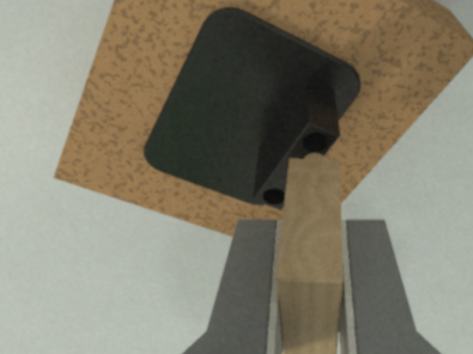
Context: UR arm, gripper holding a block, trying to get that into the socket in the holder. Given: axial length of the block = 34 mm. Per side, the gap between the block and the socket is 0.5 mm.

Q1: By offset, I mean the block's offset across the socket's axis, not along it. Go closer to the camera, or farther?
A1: Closer.
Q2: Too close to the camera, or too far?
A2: Too far.
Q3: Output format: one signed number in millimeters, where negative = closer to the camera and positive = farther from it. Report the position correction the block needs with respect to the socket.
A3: -3.3
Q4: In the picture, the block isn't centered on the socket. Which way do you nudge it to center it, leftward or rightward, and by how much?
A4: Leftward, 5.4 mm
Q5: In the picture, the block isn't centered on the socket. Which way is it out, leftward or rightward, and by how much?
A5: Rightward, 5.4 mm
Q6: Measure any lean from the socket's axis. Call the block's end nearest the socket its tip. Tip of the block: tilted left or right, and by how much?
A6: Right by 3.7°
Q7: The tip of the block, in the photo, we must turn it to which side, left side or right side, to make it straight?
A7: left
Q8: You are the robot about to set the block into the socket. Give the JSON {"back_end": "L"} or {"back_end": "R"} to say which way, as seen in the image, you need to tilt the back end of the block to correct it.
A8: {"back_end": "R"}
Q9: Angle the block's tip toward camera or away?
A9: away
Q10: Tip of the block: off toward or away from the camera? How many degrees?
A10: Toward, 2.5°
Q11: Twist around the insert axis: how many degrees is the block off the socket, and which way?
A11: 30.2°, counterclockwise
